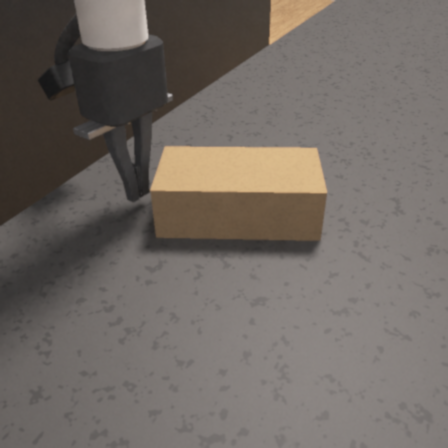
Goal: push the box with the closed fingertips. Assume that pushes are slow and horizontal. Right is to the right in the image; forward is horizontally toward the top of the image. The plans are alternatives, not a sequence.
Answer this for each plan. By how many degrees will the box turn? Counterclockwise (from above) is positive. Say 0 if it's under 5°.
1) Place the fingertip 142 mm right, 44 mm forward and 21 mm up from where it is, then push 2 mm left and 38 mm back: -18
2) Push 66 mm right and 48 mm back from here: 21
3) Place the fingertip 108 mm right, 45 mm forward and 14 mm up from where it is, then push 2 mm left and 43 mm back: 0
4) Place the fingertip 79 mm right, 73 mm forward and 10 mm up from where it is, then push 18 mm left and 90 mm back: 35
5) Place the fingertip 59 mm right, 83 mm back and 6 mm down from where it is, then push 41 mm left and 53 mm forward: -21
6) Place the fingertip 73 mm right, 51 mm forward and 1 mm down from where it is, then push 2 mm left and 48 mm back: 23
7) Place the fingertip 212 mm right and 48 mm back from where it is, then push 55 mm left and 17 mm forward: 0
